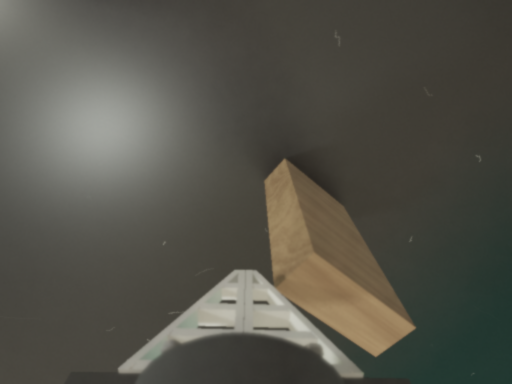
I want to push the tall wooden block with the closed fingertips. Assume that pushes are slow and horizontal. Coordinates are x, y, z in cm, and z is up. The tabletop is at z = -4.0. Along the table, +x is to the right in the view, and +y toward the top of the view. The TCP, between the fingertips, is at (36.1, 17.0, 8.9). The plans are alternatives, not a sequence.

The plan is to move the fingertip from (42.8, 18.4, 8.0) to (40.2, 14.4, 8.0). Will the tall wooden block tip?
Yes.

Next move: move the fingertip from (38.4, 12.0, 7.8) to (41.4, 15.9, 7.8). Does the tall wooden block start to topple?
Yes
